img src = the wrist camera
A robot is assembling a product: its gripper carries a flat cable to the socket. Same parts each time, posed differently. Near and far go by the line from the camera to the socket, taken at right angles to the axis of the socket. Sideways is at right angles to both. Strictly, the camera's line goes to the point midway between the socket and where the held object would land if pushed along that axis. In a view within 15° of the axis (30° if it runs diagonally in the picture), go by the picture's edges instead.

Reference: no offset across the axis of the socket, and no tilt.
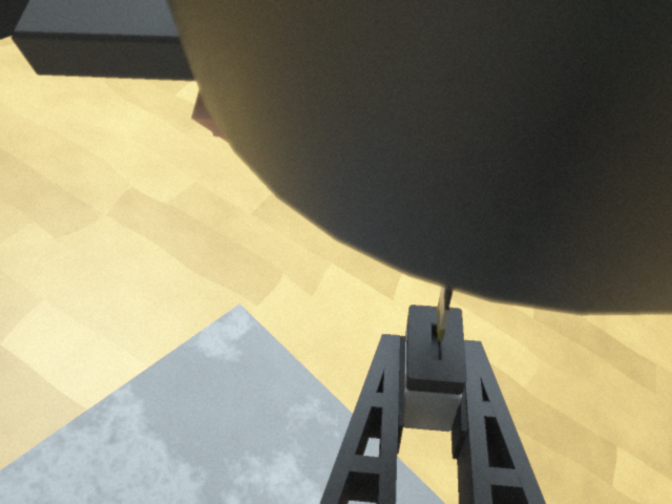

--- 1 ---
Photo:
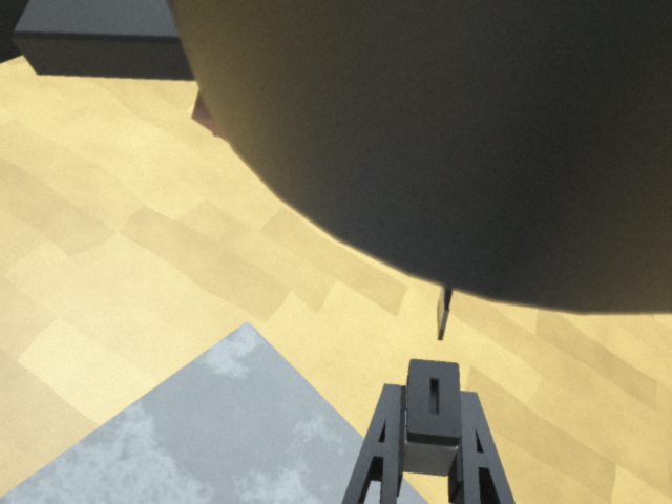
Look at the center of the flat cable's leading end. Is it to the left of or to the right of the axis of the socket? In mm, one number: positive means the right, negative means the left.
-2.2
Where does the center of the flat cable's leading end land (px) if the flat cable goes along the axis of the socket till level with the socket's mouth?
[427, 379]

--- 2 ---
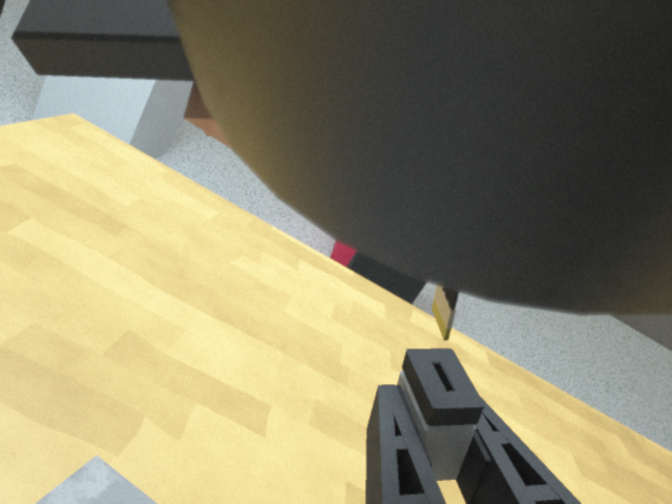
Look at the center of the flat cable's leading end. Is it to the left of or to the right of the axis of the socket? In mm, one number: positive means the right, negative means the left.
-3.9
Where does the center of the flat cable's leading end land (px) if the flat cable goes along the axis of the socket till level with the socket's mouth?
[424, 376]
